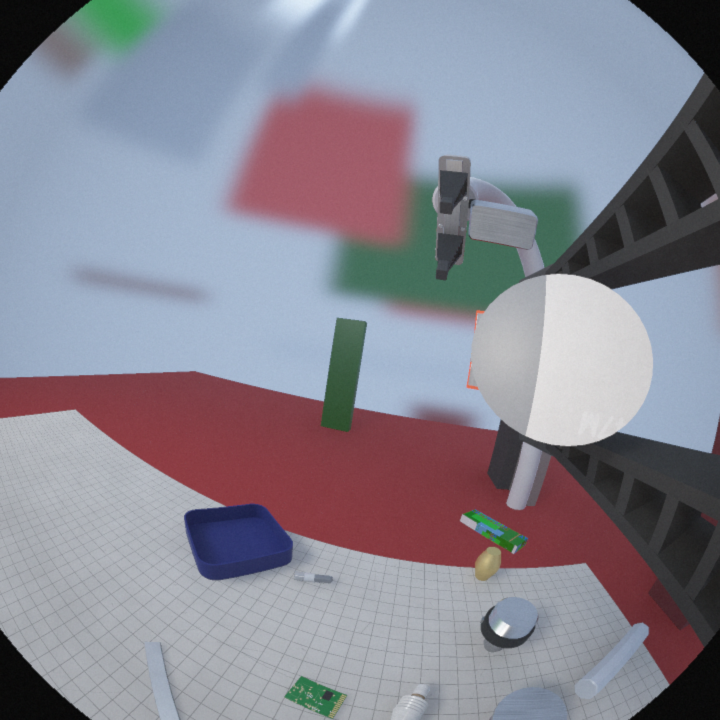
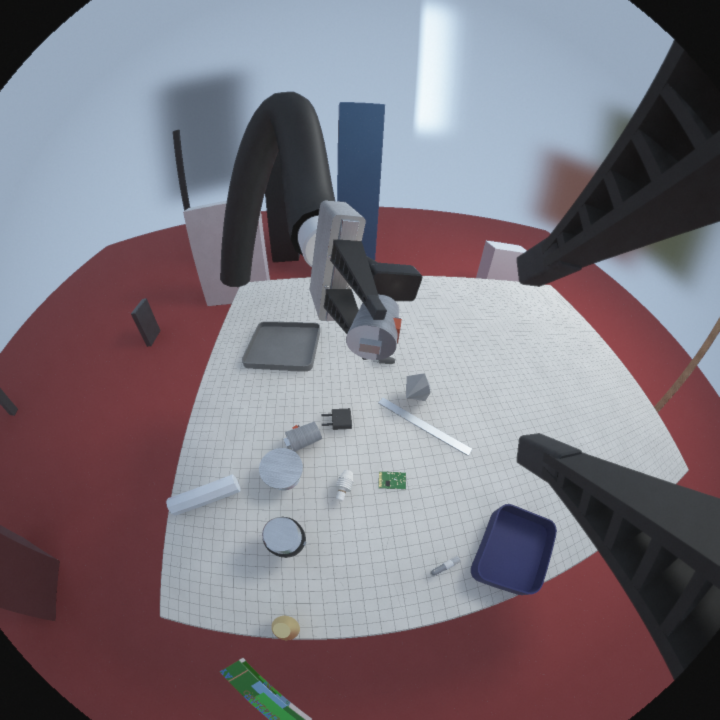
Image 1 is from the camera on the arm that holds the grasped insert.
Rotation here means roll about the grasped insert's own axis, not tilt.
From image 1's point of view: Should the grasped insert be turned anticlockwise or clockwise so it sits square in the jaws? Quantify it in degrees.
8° anticlockwise
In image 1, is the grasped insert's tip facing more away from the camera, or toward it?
away
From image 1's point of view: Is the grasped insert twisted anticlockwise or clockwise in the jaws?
clockwise
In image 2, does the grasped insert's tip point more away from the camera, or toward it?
toward
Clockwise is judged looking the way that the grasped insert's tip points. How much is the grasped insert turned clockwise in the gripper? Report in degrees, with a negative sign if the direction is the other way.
8
